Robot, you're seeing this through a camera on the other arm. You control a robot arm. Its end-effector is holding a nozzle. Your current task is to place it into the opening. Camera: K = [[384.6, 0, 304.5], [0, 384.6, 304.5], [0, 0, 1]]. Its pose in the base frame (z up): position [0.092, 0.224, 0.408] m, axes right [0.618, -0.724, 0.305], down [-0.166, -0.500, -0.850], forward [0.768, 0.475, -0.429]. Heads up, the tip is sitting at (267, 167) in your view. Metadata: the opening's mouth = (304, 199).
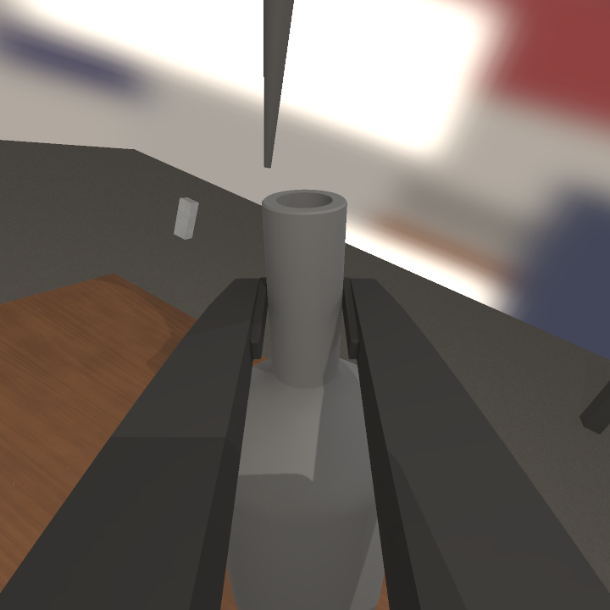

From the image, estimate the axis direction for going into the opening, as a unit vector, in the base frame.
[0.25, -0.19, -0.95]

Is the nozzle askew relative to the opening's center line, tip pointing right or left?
left

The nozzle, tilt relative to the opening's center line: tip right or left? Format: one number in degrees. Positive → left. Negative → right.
7

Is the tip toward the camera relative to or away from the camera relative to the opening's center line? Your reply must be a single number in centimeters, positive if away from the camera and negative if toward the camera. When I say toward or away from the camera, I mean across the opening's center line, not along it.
0.77

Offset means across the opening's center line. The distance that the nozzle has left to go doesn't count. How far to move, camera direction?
7.7 mm toward the camera.

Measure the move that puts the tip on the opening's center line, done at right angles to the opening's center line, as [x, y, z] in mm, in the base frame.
[-0.6, -10.5, 1.9]

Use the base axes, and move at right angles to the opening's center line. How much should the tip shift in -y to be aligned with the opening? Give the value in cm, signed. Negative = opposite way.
1.05

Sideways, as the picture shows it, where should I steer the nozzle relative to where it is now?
Further right
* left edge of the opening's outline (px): (276, 200)
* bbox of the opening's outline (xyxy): [276, 192, 332, 208]
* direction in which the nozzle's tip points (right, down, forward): [-0.12, 0.88, 0.47]
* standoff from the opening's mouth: 0.49 cm
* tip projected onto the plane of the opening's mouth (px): (268, 190)
